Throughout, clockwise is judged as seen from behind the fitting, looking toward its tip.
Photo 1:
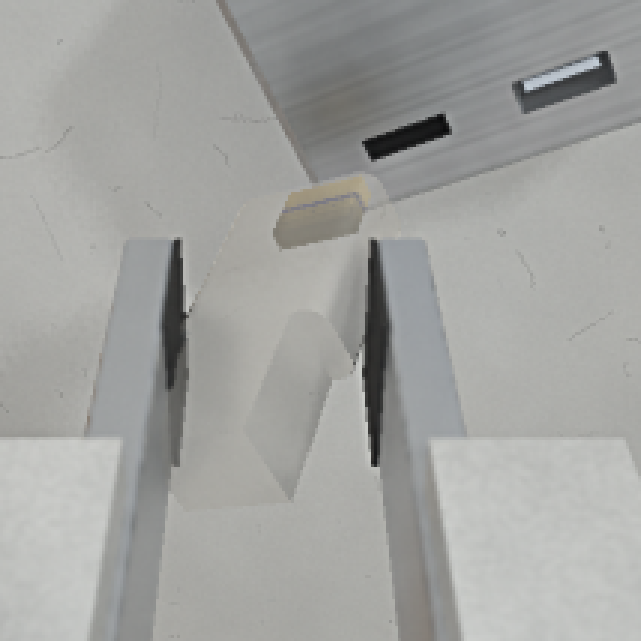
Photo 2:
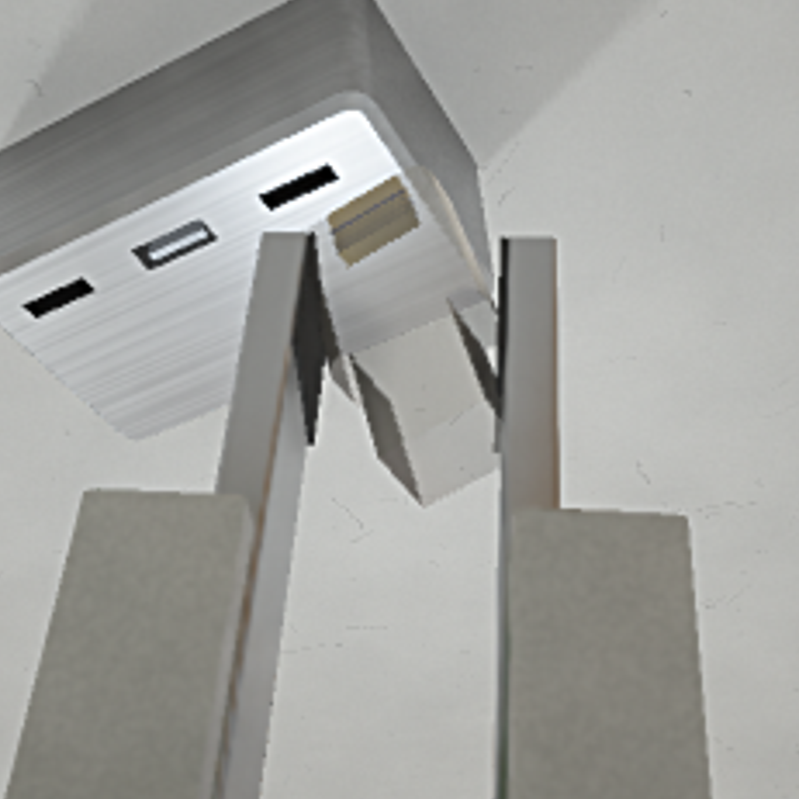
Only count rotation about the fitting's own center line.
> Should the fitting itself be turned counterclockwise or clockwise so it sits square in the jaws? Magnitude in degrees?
27° clockwise
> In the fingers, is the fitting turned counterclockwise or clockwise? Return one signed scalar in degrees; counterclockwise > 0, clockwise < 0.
27
